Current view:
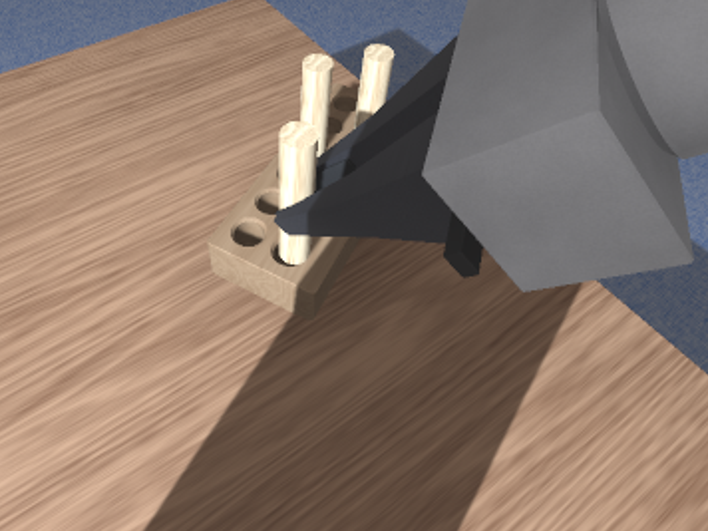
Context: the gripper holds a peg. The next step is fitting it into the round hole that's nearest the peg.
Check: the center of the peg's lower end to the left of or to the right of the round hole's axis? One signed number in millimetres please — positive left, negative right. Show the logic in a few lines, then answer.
Tip at (294, 251), round hole at (289, 250)
Gap along the axis ≈ 0.1 mm
Pushed straight in, it lands at (294, 251)
Its miss has a component of 5.1 px right
Scale that way ≈ 1.87 px/mm
Offset = 5.1 / 1.87 = 2.7 mm
=> -2.7
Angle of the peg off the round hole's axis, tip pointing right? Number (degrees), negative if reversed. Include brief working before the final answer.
Tip at (294, 251)
50 mm back along its center line: (296, 189)
If it were straight, that would be at (296, 189)
The difference has a component of 0.0 px right
At about 2.15 px/mm, that's 0.0 / 2.15 = 0.0 mm
Its tail end leans asin(0.0 / 50) = 0° that way
=> 0
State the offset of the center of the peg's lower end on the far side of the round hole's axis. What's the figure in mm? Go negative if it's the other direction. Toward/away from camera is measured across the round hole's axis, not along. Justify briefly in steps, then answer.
Tip at (294, 251), round hole at (289, 250)
Gap along the axis ≈ 0.1 mm
Pushed straight in, it lands at (294, 251)
Its miss has a component of 1.2 px to the near side
Scale that way ≈ 1.54 px/mm
Offset = 1.2 / 1.54 = 0.8 mm
=> -0.8
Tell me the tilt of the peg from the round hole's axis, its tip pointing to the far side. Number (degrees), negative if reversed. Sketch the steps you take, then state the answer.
If it were straight, the peg would be seen about 35° from end-on
It's seen about 35° from end-on
Its tail end leans 35 - 35 = 0°
=> 0
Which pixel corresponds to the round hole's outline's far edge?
(290, 237)
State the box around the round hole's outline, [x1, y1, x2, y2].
[273, 237, 305, 263]
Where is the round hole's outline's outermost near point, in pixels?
(289, 263)
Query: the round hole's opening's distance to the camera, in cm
29.9 cm
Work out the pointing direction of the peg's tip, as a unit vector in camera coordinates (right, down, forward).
[-0.02, 0.66, 0.75]
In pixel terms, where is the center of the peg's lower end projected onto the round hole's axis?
(289, 250)
